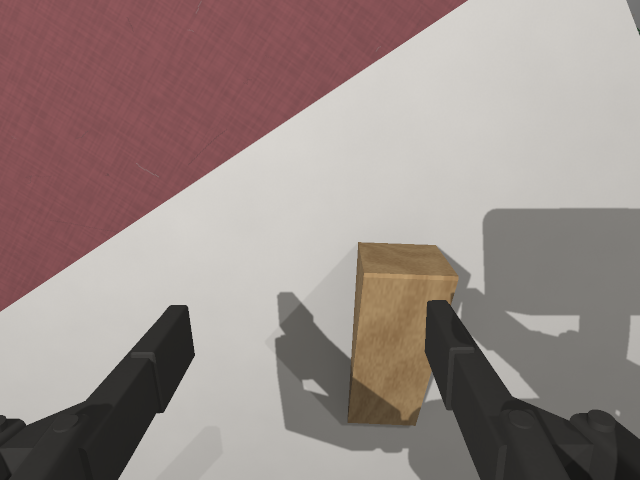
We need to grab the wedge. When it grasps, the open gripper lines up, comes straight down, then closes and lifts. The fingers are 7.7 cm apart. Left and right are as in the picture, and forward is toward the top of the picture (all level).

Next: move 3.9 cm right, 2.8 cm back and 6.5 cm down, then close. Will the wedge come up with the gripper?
Yes.
